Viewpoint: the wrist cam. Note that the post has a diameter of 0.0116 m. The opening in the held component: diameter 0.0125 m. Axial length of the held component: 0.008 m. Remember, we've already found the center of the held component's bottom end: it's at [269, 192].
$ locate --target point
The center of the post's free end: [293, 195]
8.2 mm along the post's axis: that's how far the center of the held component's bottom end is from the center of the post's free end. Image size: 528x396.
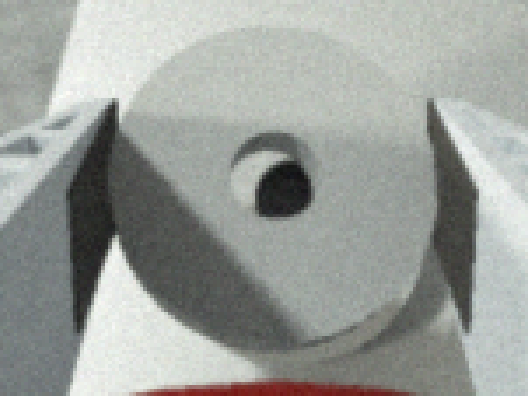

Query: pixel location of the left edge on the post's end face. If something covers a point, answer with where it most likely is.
[255, 195]
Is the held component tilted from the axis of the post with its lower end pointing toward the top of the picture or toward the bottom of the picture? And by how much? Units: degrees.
Down, 2°
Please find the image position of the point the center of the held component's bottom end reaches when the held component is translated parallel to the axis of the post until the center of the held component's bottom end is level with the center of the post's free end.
[269, 207]
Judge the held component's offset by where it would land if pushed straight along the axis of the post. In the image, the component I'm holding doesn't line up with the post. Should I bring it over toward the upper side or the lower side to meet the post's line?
upper
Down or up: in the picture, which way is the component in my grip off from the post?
down
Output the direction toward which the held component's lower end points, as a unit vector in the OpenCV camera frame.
[-0.10, 0.38, 0.92]
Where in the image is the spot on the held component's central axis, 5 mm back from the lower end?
[273, 182]
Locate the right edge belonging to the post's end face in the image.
[332, 195]
